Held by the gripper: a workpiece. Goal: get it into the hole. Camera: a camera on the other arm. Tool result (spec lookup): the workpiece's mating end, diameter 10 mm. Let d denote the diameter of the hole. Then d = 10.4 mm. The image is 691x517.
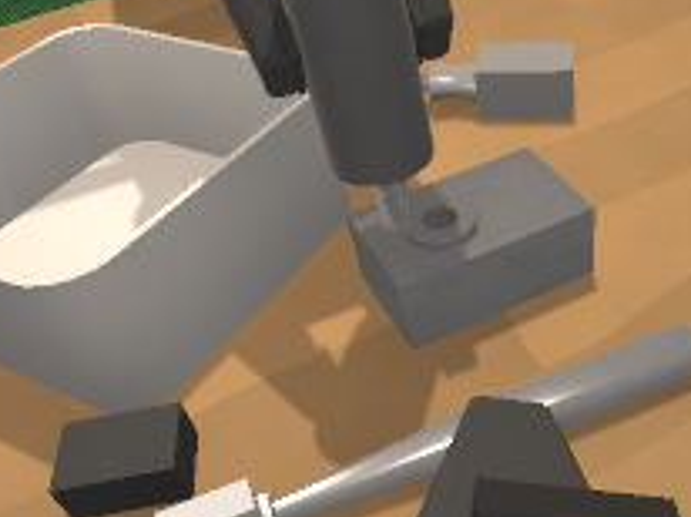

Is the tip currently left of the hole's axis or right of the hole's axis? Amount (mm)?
11.6 mm left

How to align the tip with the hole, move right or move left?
Right

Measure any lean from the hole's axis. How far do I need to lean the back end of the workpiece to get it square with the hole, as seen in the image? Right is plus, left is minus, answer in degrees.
2°

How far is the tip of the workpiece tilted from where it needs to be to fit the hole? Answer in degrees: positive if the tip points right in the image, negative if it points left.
+2°
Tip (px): [398, 220]
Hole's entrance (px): [439, 217]
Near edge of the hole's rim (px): [442, 229]
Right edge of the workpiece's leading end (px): [415, 217]
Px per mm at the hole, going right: 3.6
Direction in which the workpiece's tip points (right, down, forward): [0.10, 0.65, 0.76]
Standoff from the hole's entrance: 0.3 mm
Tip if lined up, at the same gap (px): [439, 217]
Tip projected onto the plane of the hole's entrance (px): [398, 221]
